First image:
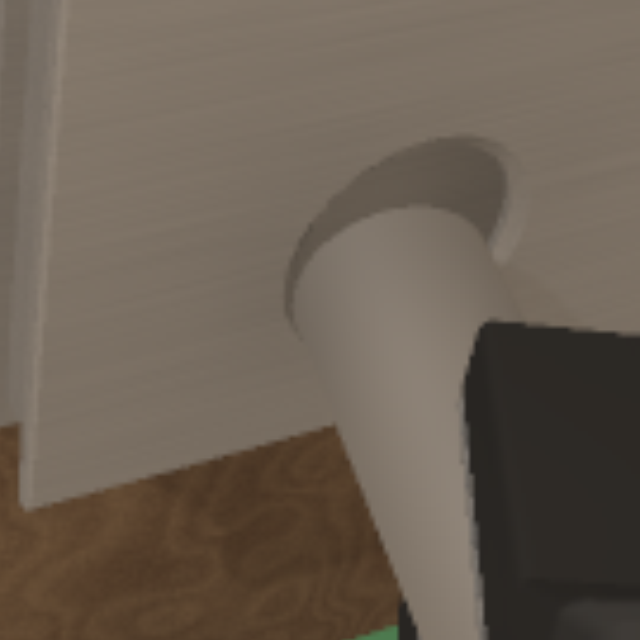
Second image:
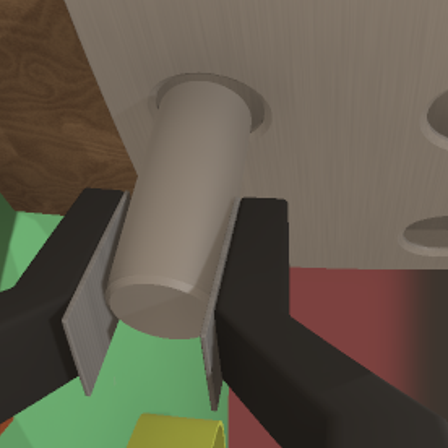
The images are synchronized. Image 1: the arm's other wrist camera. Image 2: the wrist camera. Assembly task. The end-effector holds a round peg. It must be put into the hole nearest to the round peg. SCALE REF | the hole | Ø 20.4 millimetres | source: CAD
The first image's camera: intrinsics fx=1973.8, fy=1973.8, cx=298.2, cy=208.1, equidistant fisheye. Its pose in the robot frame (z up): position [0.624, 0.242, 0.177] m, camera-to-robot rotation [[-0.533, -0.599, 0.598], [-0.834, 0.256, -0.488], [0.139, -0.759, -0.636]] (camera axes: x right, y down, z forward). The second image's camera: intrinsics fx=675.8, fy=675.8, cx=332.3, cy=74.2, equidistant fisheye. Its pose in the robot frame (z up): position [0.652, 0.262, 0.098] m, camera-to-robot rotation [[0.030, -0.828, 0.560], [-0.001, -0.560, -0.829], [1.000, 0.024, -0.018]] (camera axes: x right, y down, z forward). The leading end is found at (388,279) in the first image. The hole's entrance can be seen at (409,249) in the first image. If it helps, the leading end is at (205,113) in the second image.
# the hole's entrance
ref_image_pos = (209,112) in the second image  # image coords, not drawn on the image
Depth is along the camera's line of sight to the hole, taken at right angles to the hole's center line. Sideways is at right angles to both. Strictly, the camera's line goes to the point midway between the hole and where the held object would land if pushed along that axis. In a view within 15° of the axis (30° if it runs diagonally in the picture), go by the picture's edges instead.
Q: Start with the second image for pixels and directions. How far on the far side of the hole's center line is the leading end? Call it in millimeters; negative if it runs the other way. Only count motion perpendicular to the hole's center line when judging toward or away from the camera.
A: -4

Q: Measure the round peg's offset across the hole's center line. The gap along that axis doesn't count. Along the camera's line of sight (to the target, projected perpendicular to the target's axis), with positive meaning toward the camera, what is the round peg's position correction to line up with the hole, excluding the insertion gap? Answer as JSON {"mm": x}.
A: {"mm": -4}

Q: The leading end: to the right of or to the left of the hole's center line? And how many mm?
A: 1 mm left

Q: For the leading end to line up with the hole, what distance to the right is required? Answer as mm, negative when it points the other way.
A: 1

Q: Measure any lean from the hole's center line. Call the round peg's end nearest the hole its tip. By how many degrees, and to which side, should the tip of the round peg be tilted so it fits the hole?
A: 2° to the left

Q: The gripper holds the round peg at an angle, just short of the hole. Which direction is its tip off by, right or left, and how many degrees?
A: Right, 2 degrees

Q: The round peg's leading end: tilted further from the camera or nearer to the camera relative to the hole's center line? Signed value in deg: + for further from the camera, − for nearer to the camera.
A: 12

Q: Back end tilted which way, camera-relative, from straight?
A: Toward the camera.
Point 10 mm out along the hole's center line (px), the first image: (472,329)
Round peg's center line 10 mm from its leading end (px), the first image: (428,366)
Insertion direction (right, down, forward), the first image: [-0.46, -0.62, 0.64]
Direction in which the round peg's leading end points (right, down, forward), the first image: [-0.27, -0.64, 0.72]
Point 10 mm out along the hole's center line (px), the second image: (201,159)
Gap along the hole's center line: 3 mm
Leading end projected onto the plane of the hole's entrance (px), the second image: (208,100)
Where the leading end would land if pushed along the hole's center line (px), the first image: (371,256)

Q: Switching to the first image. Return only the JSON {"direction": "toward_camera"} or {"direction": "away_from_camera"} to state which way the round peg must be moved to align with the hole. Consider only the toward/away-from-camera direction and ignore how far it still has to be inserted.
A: {"direction": "away_from_camera"}

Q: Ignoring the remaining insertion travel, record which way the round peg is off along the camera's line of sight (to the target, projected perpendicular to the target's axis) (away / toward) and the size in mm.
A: Toward, 2 mm
